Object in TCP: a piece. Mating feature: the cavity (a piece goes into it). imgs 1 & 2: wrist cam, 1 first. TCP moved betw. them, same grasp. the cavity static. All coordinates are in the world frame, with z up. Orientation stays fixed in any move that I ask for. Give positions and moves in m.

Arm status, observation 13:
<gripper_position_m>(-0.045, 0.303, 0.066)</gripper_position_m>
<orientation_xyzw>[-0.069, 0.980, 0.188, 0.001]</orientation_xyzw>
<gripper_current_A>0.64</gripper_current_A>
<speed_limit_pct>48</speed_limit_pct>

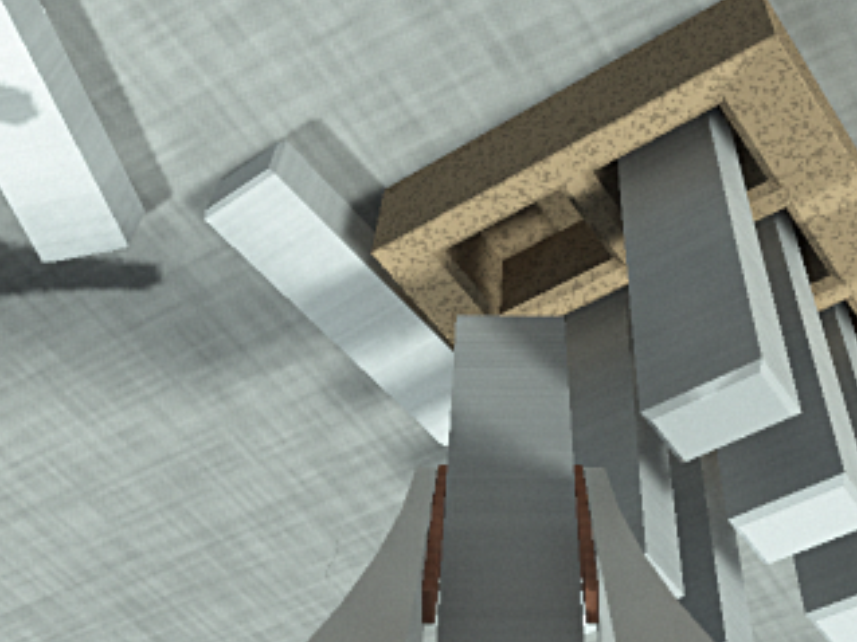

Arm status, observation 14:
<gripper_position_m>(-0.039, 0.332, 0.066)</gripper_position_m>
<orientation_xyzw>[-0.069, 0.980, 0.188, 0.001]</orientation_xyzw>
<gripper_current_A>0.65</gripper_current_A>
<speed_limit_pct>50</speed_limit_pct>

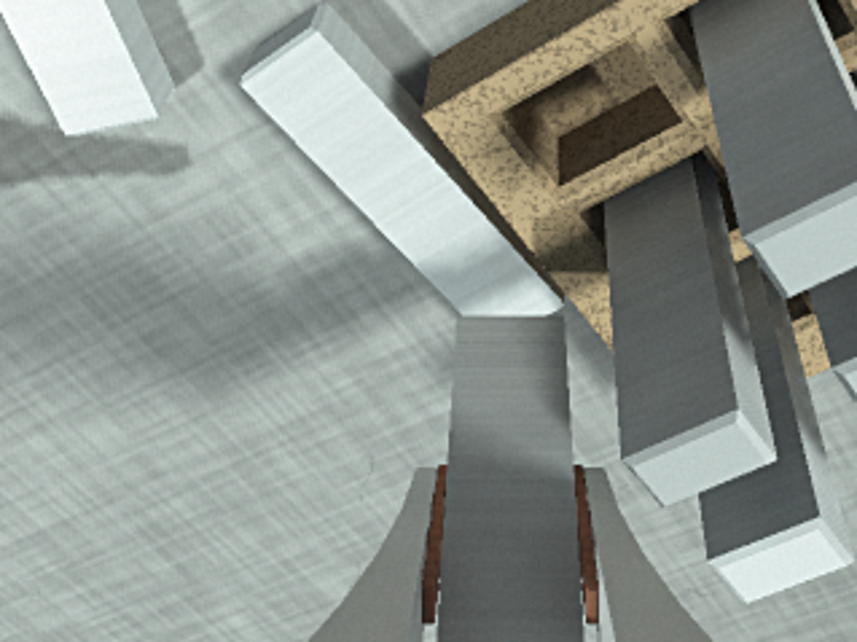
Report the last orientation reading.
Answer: [-0.069, 0.980, 0.188, 0.001]
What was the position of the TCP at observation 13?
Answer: (-0.045, 0.303, 0.066)
